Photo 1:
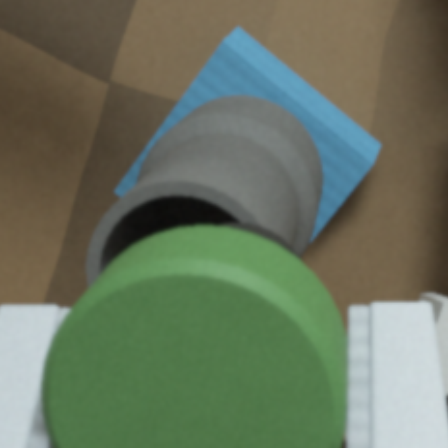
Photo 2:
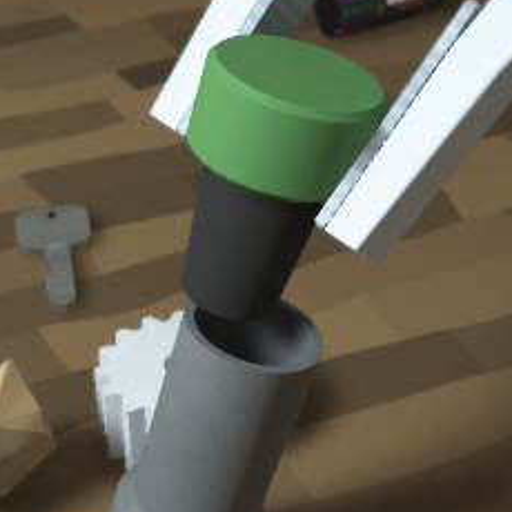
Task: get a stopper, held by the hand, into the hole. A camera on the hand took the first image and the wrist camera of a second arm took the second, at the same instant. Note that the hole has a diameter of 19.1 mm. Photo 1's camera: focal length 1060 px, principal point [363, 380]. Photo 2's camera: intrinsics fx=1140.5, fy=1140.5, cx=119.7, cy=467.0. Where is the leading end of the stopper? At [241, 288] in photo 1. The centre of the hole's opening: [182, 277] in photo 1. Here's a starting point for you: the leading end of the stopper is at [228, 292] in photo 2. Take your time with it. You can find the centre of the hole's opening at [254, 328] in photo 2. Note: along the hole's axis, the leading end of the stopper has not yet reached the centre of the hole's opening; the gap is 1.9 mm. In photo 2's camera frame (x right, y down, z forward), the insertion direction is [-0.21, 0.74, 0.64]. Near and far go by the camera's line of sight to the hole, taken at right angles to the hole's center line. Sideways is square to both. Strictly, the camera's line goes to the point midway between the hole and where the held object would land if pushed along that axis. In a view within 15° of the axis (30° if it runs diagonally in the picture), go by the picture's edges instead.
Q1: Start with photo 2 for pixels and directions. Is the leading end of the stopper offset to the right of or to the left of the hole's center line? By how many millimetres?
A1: Left, 5.4 mm
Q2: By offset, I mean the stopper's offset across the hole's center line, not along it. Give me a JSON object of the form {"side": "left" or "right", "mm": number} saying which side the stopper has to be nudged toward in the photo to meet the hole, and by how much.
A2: {"side": "right", "mm": 5.4}
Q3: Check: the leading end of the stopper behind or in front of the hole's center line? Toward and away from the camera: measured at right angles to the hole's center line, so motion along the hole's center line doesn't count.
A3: Behind
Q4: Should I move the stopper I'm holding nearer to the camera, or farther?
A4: I should move it nearer.
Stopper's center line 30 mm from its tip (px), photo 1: [202, 387]
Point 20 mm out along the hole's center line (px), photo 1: [148, 334]
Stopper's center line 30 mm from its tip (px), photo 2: [287, 110]
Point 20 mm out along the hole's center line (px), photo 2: [294, 212]
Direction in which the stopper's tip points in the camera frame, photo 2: [-0.21, 0.74, 0.64]
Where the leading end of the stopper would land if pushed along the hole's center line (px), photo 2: [225, 302]
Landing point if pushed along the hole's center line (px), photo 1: [243, 284]
